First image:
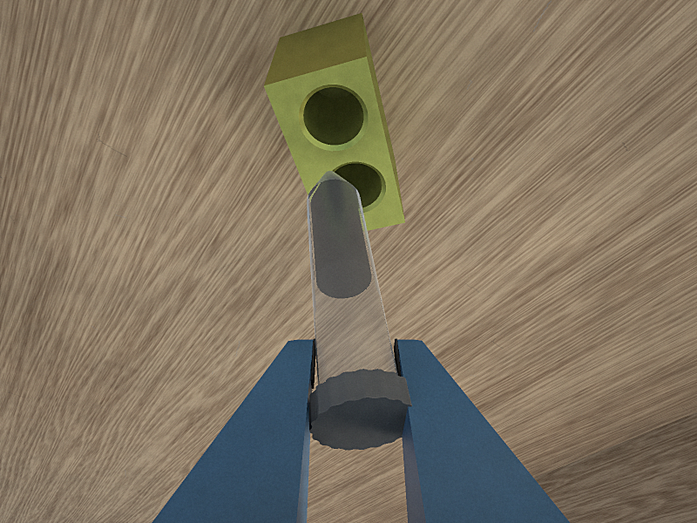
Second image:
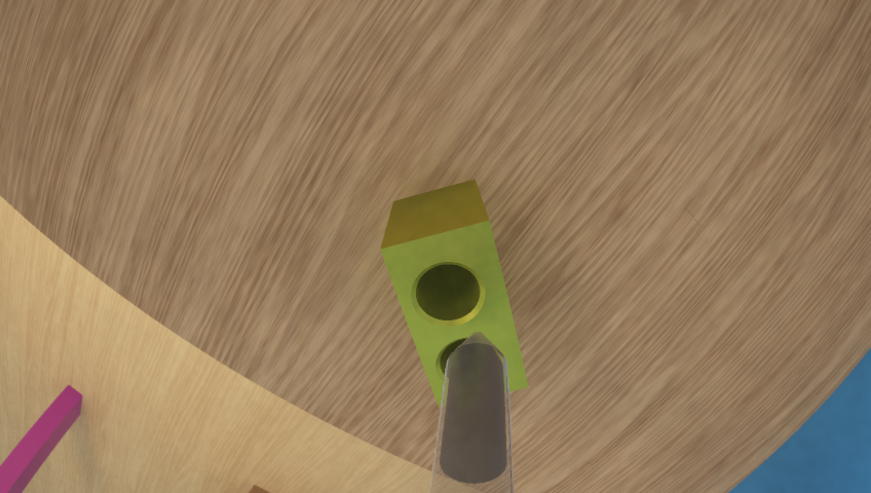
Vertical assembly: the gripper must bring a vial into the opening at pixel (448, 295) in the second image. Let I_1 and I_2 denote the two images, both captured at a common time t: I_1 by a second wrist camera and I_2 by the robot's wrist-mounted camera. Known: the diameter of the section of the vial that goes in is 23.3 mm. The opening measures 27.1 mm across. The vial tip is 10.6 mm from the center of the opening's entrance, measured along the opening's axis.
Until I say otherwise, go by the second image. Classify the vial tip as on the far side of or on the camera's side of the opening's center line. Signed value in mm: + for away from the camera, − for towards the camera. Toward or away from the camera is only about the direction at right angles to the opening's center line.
15.4
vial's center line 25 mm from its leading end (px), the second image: (476, 375)
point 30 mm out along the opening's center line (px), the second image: (450, 335)
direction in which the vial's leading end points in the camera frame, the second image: [0.10, -0.38, 0.92]
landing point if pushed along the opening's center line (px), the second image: (475, 323)
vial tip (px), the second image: (477, 337)
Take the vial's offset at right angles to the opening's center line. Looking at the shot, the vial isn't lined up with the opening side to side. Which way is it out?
Right
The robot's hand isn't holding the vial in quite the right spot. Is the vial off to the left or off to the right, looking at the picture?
It's off to the right.
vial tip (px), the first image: (330, 176)
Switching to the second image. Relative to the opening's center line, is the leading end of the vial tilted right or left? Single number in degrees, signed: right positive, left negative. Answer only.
6
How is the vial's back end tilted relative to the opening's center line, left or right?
left
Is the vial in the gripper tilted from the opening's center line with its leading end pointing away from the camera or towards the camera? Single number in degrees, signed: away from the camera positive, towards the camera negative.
1
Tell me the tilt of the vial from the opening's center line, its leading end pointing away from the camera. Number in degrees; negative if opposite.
1
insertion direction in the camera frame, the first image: [-0.02, -0.69, 0.72]
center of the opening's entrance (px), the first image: (355, 189)
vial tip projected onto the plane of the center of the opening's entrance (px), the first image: (330, 164)
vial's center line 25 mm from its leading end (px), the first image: (334, 208)
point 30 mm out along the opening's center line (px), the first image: (356, 226)
